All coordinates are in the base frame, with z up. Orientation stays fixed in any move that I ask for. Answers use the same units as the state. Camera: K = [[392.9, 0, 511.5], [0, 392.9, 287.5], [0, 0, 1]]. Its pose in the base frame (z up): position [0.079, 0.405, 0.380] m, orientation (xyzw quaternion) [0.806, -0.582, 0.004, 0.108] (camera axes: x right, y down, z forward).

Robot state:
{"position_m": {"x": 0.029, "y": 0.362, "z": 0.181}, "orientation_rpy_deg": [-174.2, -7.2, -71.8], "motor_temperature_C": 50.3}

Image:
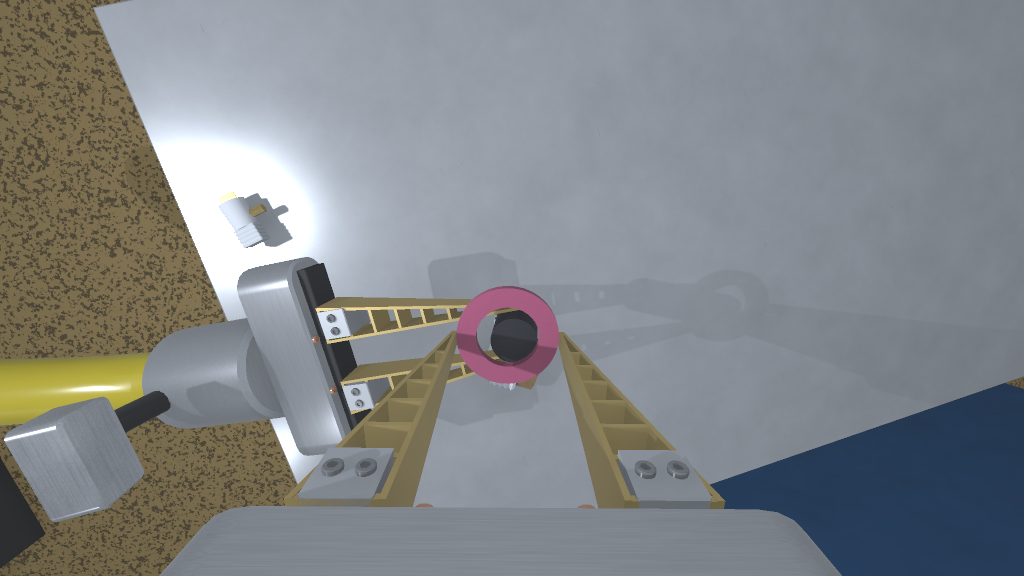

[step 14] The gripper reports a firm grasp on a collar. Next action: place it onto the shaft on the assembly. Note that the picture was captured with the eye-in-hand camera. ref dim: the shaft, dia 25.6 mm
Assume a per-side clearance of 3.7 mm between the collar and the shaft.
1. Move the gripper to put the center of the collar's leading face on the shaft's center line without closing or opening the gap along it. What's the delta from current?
{"x": -0.004, "y": -0.005, "z": 0.000}
